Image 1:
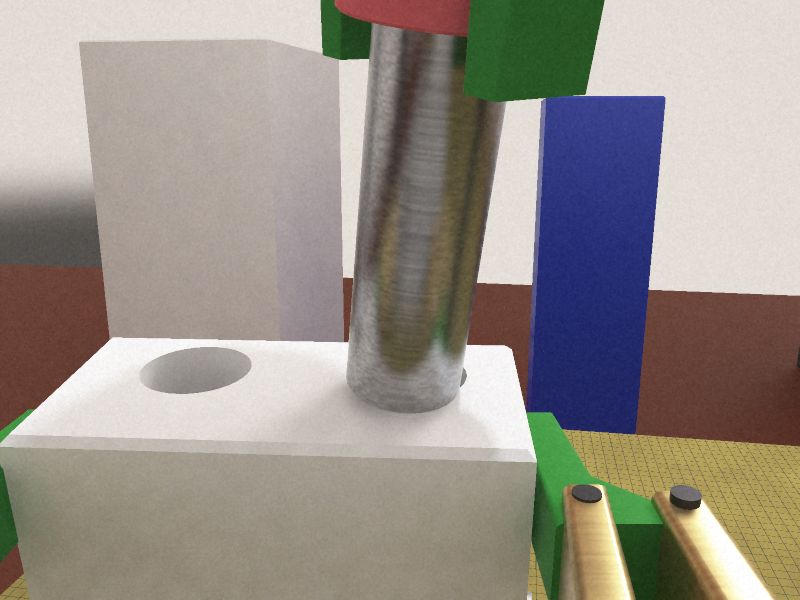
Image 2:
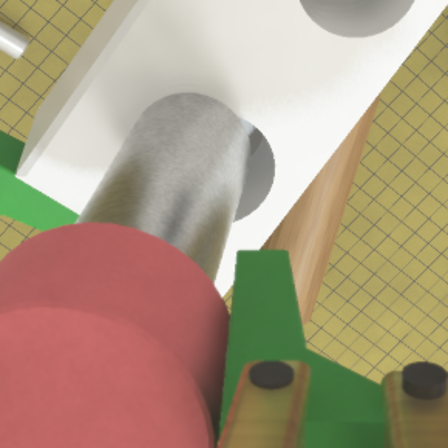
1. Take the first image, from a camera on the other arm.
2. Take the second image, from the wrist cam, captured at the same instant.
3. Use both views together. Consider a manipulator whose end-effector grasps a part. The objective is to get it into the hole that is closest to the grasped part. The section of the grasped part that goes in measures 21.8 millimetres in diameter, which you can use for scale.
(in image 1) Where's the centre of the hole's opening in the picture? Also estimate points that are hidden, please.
(411, 373)
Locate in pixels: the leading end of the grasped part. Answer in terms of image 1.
(403, 378)
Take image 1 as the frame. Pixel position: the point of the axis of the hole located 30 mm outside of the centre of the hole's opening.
(412, 227)
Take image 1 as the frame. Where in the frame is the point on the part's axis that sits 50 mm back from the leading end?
(433, 118)
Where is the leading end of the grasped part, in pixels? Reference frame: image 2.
(190, 150)
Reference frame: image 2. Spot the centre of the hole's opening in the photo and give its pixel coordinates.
(214, 170)
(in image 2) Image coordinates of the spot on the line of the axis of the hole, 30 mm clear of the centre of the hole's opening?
(221, 243)
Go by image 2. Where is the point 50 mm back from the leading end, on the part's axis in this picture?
(131, 284)
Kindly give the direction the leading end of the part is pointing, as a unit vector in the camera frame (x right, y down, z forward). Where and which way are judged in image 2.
[0.09, -0.30, 0.95]
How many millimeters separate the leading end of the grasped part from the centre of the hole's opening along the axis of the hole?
2 mm
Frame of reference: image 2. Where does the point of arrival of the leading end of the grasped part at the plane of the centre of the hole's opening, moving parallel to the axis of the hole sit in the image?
(190, 146)
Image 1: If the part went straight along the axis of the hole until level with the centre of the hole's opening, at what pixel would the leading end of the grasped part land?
(403, 387)
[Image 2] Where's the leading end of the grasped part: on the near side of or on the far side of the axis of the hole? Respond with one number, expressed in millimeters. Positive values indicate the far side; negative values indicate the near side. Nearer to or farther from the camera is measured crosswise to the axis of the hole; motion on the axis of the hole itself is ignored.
-5
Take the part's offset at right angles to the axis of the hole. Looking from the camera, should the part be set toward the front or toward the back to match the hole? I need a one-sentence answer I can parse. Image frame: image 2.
It should be set toward the back.
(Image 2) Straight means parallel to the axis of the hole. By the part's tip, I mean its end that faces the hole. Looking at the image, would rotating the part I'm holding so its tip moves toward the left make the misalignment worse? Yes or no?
No
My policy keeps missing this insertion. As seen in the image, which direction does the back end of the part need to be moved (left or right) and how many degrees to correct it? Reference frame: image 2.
Right, 10 degrees
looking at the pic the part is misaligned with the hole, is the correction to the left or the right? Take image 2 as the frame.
to the right
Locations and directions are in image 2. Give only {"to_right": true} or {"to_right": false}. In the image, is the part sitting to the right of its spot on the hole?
{"to_right": false}
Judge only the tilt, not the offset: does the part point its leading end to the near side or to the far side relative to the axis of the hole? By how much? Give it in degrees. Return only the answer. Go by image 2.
Far side, 1°
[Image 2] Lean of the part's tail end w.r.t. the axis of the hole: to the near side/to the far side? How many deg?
Near side, 1°
